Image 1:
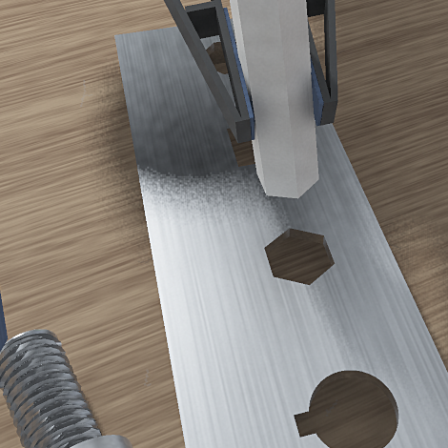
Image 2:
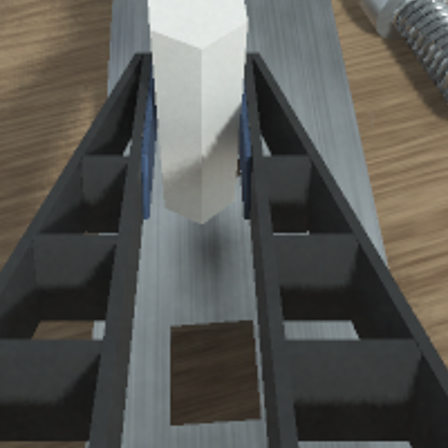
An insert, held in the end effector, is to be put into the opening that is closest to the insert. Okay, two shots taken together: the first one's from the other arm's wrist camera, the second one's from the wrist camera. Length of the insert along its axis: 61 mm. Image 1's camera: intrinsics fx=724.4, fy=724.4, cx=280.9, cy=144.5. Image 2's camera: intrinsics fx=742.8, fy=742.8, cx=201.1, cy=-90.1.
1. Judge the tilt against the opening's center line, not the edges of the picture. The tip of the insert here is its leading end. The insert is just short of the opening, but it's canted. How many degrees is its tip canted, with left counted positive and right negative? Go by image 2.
+5°
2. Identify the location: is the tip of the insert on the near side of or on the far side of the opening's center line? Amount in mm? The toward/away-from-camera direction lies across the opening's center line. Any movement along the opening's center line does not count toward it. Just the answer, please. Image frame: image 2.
13.7 mm to the near side
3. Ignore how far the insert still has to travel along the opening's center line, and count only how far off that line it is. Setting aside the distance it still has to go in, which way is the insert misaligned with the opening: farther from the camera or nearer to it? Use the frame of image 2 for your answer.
Nearer
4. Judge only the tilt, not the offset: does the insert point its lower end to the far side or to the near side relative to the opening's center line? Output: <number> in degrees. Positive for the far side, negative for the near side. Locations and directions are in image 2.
2
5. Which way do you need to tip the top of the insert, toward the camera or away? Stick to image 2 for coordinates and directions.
away
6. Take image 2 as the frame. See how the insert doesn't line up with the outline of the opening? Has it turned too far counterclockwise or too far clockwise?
counterclockwise
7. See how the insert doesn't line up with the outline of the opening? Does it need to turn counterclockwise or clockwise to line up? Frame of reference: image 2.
clockwise
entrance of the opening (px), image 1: (299, 255)
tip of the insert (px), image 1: (287, 176)
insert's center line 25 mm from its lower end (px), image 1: (279, 104)
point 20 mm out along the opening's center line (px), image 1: (301, 205)
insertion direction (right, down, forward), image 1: [-0.01, 0.71, 0.70]
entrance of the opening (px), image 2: (203, 159)
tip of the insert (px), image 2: (197, 184)
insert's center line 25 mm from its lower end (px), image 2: (197, 124)
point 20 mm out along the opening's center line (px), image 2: (195, 113)
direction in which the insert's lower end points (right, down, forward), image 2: [0.00, 0.71, 0.71]
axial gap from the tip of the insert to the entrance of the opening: 15.7 mm
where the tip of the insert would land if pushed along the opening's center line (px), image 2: (204, 217)
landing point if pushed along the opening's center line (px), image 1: (286, 215)
